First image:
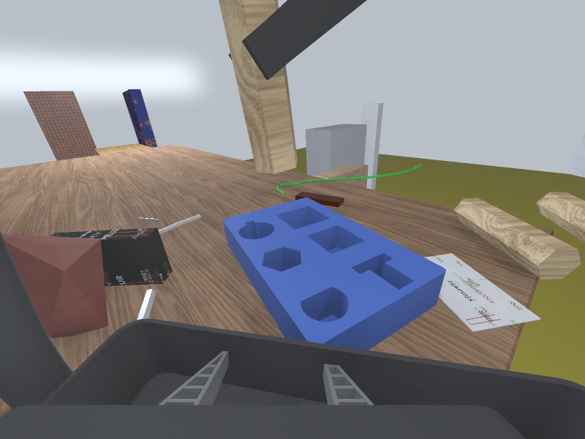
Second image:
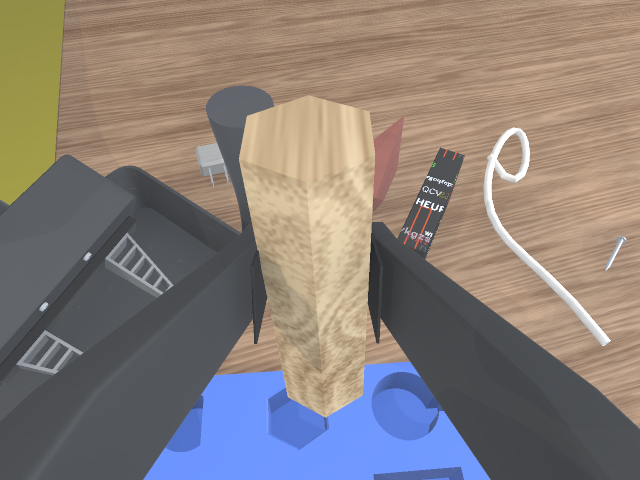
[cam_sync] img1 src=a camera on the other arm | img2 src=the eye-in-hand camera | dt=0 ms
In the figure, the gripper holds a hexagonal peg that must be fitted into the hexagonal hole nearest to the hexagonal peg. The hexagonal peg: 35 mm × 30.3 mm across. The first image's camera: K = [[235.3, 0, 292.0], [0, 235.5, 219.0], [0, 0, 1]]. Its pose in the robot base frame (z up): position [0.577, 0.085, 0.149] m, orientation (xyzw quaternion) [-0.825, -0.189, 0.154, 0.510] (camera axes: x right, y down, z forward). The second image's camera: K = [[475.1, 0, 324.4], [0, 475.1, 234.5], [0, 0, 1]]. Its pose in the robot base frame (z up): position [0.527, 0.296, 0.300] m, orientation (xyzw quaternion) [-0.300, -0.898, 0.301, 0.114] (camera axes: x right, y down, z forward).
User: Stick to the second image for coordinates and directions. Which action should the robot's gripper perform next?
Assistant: Tilt the hexagonal peg's top 3.2 degrees right and 6.2 degrees closer to the camera, pivoting on its tip. Turn it 4.1 degrees counterclockwise, as seen from its top. Shift the hexagonal peg 13 mm left and 8 mm farther from the camera. Then guide it straight in.
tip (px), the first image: [277, 165]
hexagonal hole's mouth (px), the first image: [282, 257]
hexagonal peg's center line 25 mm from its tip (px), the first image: [272, 132]
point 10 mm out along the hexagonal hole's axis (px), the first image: [281, 247]
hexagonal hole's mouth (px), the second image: [297, 412]
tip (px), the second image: [325, 376]
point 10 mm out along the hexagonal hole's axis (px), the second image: [296, 407]
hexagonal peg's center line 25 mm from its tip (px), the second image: [322, 344]
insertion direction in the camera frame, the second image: [-0.02, 0.61, 0.79]
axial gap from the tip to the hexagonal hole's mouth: 75 mm
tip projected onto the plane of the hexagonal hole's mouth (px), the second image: [321, 428]
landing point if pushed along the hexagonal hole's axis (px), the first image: [284, 247]
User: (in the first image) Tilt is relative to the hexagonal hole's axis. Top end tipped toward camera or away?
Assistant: toward
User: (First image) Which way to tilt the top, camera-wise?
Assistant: Away from the camera.
